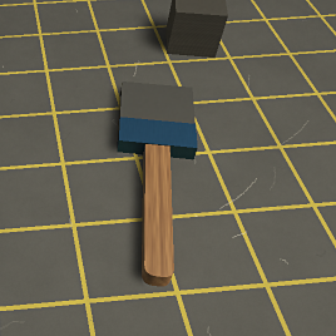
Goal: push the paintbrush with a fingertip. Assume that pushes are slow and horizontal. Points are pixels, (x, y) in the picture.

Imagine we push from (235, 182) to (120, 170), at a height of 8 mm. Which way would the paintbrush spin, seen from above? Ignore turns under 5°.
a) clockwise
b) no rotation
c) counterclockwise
a
